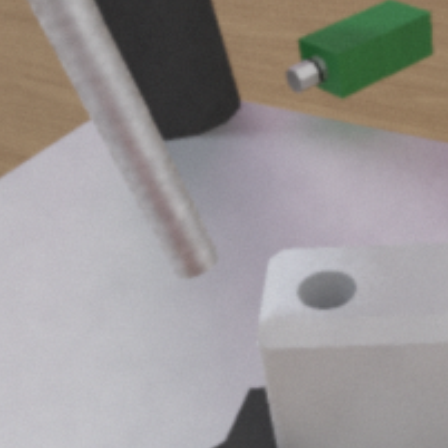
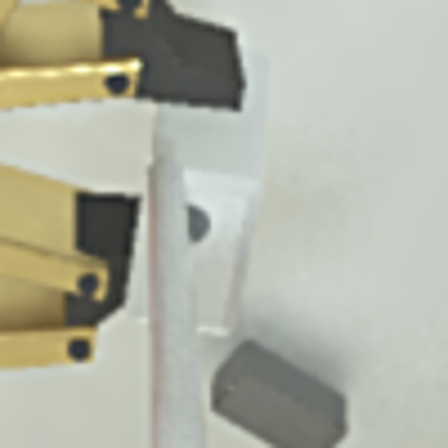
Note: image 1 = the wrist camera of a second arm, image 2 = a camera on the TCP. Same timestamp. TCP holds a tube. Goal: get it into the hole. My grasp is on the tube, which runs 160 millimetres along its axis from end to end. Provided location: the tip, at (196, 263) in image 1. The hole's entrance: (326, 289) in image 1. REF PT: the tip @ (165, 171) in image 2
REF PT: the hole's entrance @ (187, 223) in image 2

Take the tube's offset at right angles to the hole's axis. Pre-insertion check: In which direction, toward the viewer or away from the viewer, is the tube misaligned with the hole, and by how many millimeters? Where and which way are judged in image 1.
Toward the viewer, 1.8 mm
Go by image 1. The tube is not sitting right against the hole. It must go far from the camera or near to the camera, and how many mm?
Far from the camera, by 1.8 mm.
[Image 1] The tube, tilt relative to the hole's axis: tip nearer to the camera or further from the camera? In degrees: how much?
nearer, 6 degrees
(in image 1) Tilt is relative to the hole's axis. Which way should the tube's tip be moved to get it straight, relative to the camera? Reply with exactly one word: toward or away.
away
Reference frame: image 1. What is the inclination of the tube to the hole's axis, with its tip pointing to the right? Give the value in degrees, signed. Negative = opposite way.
13
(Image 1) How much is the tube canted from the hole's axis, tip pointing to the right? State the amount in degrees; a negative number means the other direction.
13
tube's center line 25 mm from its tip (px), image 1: (98, 72)
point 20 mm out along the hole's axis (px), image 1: (310, 154)
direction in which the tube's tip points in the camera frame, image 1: [0.31, 0.81, 0.50]
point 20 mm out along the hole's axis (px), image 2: (179, 293)
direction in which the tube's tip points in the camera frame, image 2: [-0.02, -0.31, 0.95]
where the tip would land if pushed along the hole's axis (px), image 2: (169, 142)
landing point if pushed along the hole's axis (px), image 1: (209, 320)
